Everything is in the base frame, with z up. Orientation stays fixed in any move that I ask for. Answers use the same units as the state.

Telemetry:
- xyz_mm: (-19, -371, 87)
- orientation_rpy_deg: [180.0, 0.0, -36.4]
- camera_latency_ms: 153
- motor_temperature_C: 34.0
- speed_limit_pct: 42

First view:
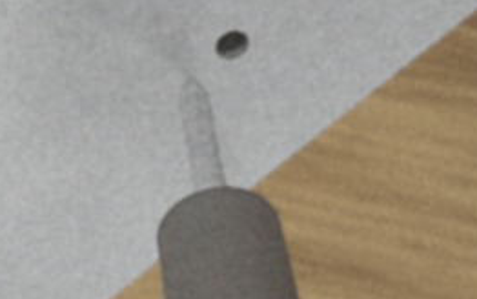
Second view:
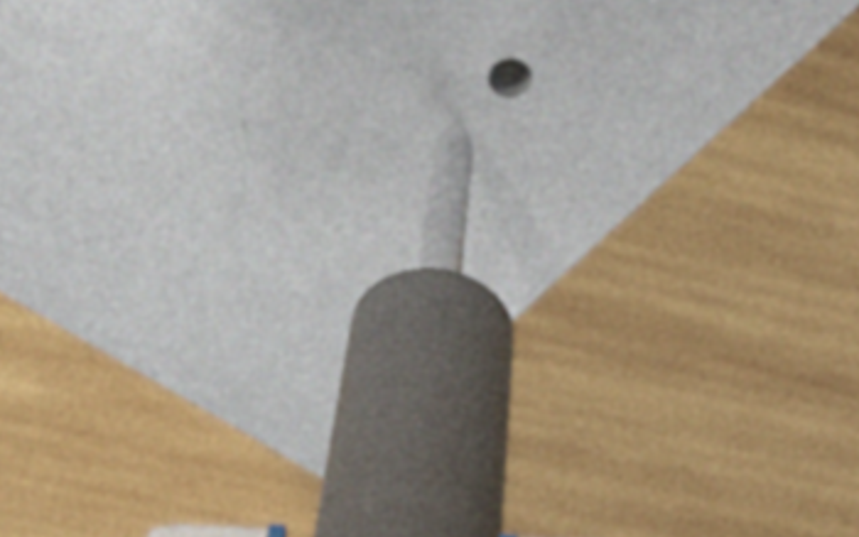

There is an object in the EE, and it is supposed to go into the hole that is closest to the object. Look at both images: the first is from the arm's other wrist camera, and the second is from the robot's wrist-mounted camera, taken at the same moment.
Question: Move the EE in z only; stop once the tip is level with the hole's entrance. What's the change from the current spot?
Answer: (0, 0, 0)
